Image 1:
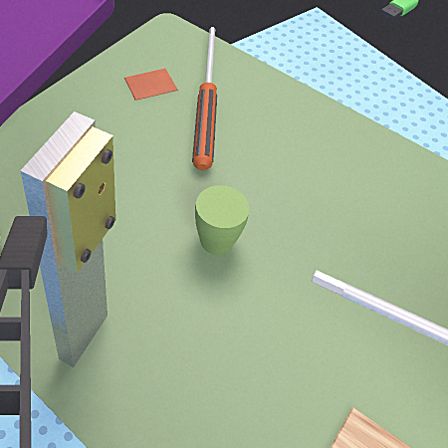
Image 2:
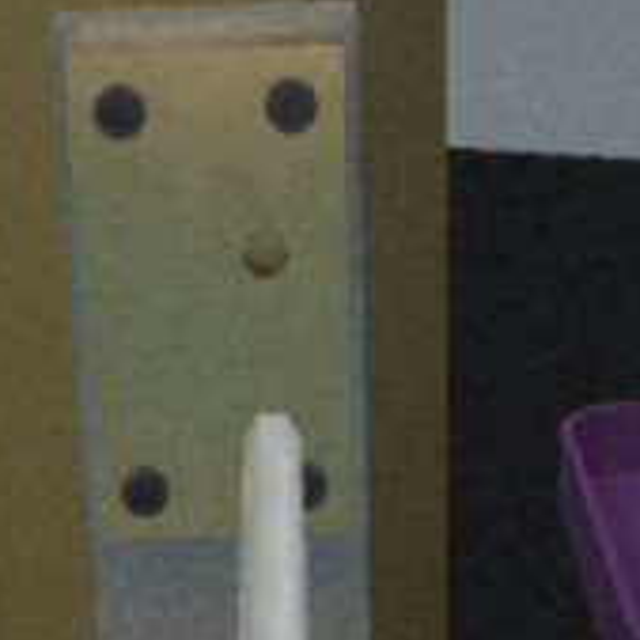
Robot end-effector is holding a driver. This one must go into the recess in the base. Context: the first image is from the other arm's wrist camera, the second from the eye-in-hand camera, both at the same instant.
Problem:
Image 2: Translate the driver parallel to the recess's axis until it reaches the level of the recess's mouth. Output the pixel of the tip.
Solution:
(272, 212)
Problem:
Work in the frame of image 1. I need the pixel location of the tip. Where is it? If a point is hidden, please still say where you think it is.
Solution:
(313, 275)
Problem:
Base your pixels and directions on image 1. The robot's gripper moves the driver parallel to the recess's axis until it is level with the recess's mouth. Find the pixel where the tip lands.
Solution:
(102, 179)
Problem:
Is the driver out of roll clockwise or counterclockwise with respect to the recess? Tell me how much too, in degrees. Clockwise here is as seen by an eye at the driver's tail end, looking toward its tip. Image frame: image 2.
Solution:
2° clockwise
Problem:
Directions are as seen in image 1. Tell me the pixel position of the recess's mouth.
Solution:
(101, 188)
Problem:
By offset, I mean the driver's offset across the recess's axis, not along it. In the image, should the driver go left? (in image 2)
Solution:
Yes
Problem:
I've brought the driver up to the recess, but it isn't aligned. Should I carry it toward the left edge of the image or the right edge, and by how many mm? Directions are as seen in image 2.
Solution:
The left edge, 1 mm
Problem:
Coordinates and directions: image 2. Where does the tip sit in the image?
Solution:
(272, 438)
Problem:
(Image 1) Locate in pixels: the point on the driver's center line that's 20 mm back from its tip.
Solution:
(375, 304)
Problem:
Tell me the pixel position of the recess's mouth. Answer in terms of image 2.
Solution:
(265, 256)
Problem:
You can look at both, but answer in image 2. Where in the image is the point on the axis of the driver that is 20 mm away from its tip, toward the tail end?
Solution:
(272, 522)
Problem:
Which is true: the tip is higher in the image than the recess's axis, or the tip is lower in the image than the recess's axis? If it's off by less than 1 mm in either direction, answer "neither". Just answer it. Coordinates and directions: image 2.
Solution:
Higher
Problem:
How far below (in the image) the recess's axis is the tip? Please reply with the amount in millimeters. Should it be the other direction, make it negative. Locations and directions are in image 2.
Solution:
-4
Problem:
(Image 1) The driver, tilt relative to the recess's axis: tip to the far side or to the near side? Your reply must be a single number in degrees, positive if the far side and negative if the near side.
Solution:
0
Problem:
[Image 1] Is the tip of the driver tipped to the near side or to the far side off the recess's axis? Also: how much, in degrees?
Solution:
0°
